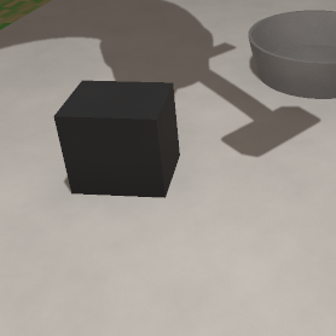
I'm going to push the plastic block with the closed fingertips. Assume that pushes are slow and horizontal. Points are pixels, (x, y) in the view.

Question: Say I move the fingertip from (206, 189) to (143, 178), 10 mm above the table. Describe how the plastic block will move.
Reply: It slides, and turns clockwise by about 20° (seen from above).
